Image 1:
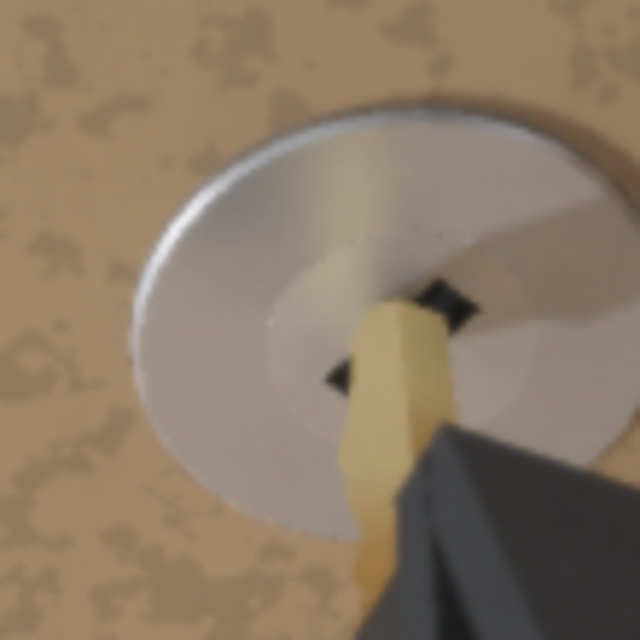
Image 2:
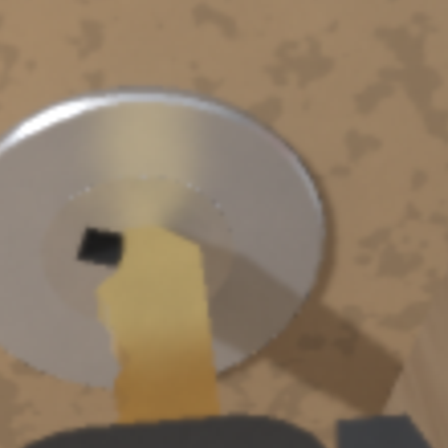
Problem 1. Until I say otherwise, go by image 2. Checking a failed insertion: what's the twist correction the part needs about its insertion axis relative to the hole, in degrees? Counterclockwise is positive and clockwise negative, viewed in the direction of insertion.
-19°

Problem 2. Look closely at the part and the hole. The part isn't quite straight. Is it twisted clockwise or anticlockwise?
anticlockwise

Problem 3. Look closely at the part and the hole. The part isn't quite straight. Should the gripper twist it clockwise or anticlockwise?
clockwise

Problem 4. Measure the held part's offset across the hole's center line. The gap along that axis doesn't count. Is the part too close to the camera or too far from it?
Too close

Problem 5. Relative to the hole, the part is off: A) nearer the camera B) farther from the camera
A

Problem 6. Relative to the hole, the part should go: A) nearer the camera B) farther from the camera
B

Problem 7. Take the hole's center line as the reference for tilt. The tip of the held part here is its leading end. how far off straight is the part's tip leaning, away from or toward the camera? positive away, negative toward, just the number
+3°

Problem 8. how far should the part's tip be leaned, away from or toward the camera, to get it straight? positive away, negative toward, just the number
-3°
